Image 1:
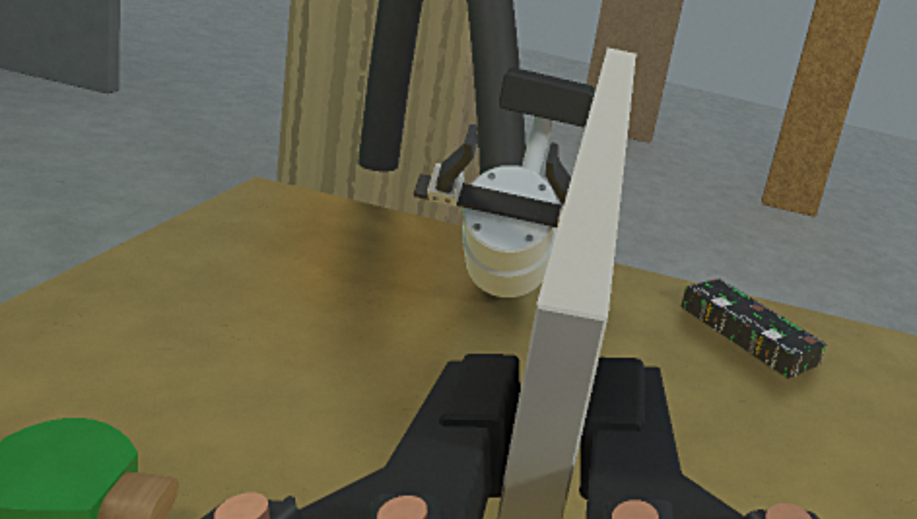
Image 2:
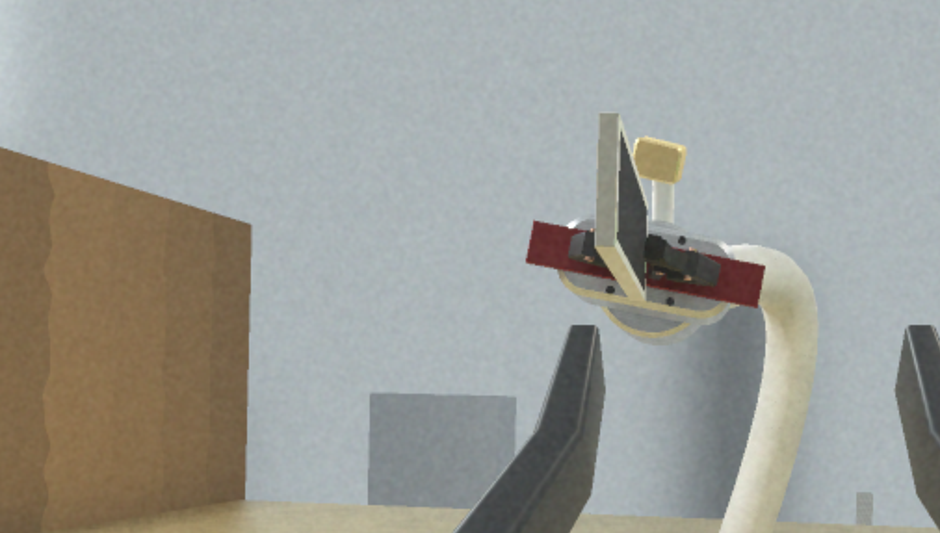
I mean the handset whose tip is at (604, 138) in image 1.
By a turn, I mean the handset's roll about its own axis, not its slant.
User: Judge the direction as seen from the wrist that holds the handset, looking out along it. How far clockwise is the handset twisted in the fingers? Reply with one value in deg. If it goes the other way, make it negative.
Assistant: 10
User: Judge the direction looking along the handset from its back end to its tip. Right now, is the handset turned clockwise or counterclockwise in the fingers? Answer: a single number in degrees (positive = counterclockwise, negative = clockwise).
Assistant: -10
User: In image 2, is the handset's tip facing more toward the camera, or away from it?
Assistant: toward
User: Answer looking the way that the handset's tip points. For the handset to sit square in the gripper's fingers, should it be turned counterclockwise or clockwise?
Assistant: counterclockwise
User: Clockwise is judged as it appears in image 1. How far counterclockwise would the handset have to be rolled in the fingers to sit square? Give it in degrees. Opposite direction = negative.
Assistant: 10
